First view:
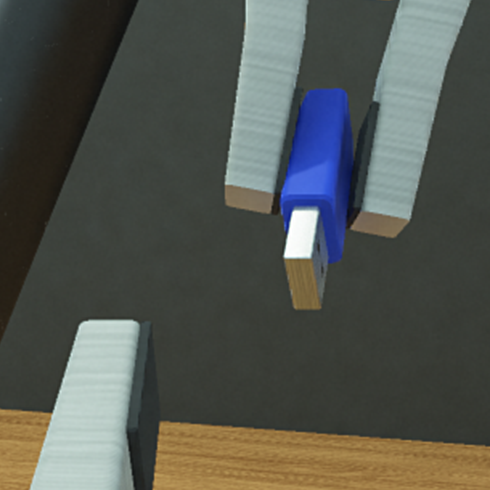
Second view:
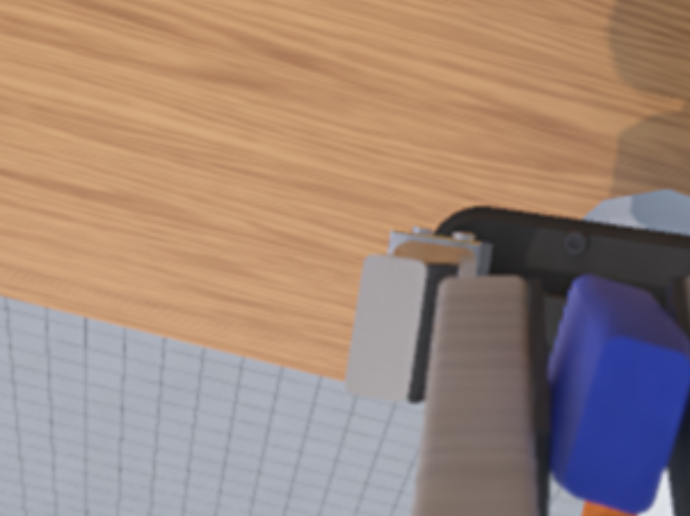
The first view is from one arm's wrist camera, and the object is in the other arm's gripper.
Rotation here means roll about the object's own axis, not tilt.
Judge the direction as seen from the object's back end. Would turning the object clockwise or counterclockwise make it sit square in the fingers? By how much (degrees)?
16.8° counterclockwise
